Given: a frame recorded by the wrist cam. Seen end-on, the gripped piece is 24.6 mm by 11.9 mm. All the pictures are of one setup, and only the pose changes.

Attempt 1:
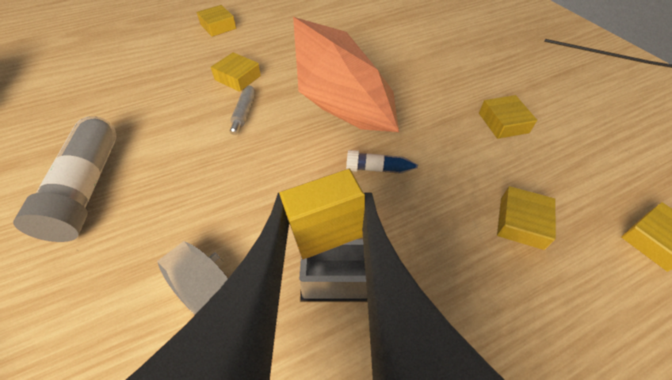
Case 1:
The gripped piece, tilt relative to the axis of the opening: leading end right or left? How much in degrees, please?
4° right

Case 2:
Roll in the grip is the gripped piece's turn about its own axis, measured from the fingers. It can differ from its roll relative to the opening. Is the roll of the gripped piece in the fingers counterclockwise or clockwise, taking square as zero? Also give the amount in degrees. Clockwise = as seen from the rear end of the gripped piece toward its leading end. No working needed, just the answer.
21° counterclockwise
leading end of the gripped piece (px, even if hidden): (328, 235)
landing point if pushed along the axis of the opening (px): (329, 276)

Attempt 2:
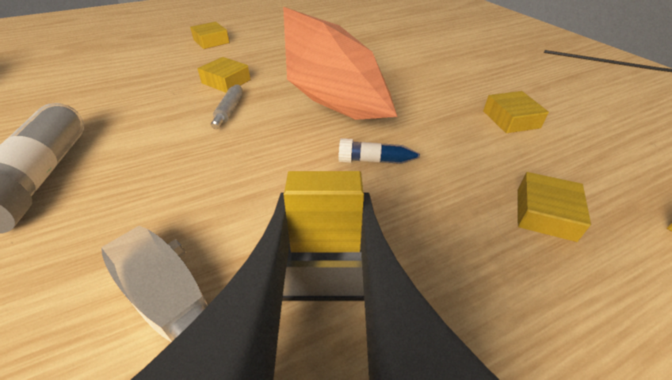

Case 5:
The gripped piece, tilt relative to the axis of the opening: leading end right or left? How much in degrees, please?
0°

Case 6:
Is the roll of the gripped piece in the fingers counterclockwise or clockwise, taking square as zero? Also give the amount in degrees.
0°
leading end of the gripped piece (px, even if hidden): (325, 241)
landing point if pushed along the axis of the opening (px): (325, 243)

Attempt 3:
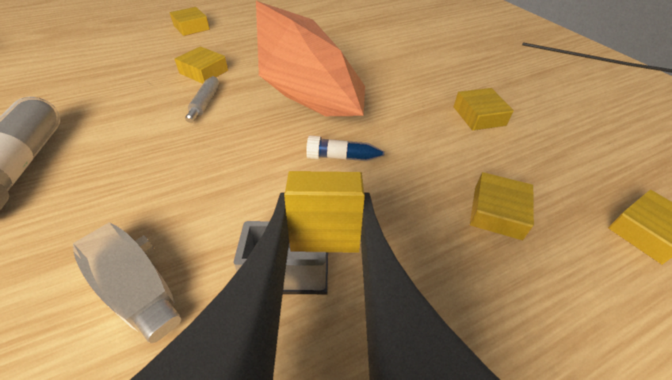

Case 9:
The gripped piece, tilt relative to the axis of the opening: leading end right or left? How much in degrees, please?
0°

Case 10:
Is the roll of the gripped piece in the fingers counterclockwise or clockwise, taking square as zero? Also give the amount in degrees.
0°
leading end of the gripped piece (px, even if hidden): (325, 240)
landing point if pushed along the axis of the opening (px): (325, 255)

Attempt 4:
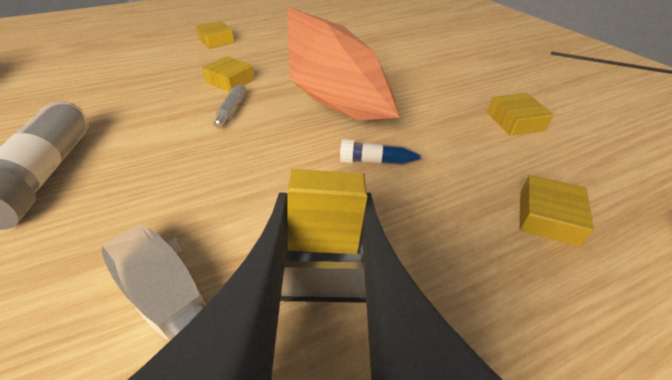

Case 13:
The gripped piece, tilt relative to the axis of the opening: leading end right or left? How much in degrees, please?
5° left

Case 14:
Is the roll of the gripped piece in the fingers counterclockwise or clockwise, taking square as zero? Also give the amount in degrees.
0°
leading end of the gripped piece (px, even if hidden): (322, 241)
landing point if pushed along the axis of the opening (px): (322, 243)

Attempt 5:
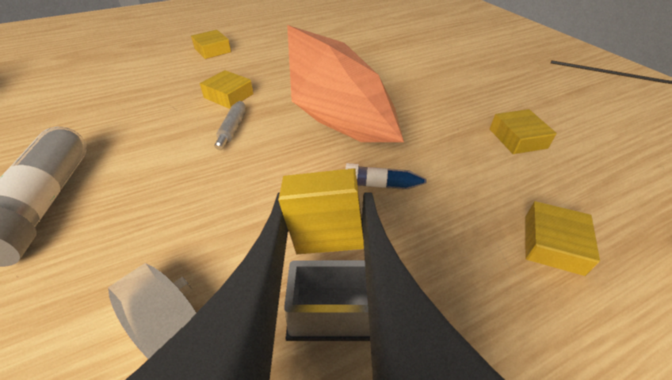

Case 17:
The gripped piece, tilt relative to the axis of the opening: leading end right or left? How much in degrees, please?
8° right

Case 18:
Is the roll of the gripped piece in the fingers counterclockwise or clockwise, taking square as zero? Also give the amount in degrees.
0°
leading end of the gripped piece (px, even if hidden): (330, 240)
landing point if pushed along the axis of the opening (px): (330, 261)

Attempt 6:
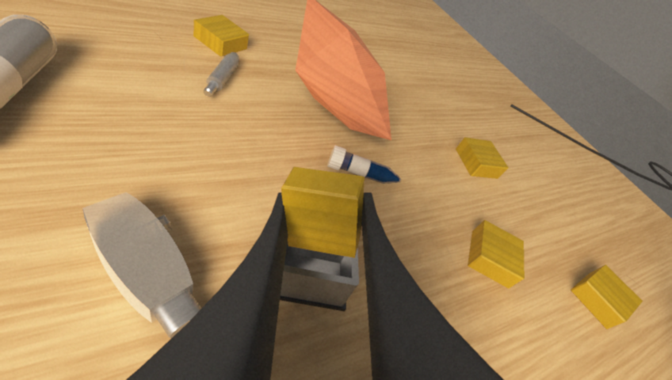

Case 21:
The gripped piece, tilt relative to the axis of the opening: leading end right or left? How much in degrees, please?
19° right

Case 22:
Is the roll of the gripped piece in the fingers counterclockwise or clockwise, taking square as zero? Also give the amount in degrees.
13° clockwise
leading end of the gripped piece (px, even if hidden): (325, 241)
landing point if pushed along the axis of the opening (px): (316, 258)

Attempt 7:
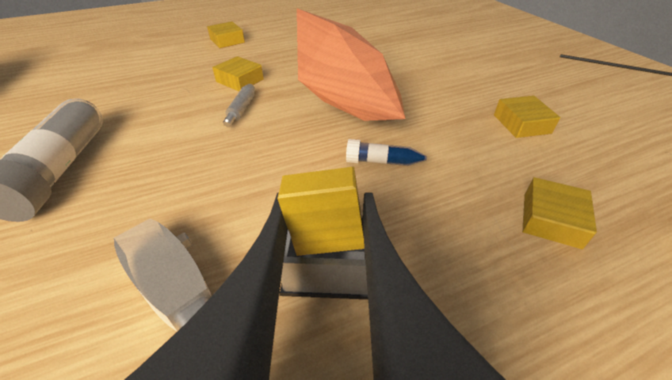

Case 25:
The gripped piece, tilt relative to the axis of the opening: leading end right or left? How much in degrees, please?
9° right

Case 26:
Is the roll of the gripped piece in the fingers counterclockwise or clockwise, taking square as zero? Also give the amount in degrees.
0°
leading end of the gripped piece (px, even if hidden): (331, 241)
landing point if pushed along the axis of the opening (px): (331, 246)

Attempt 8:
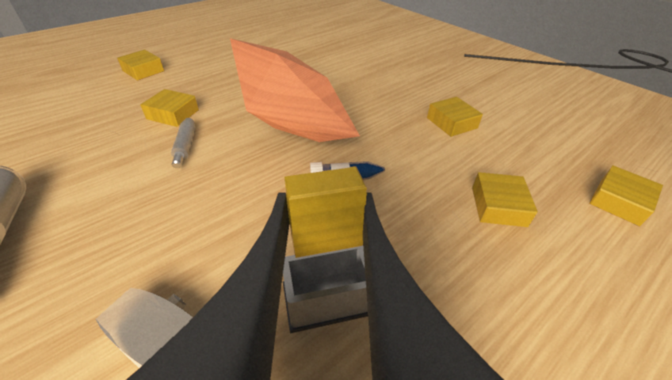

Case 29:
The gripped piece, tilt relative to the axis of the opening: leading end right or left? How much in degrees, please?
0°

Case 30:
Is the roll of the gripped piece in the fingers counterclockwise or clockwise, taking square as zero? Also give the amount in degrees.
13° counterclockwise
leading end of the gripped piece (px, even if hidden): (326, 241)
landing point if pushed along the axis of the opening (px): (326, 268)
